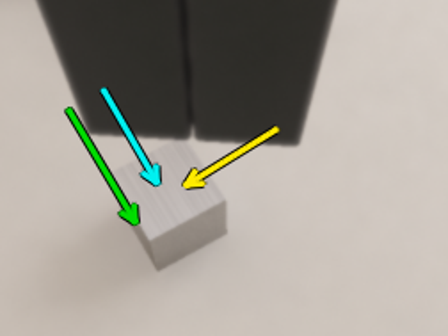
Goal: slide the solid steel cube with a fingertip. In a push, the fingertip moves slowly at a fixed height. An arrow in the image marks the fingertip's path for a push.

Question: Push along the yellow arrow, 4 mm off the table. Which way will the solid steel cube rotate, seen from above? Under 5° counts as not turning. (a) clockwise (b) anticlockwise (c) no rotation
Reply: b
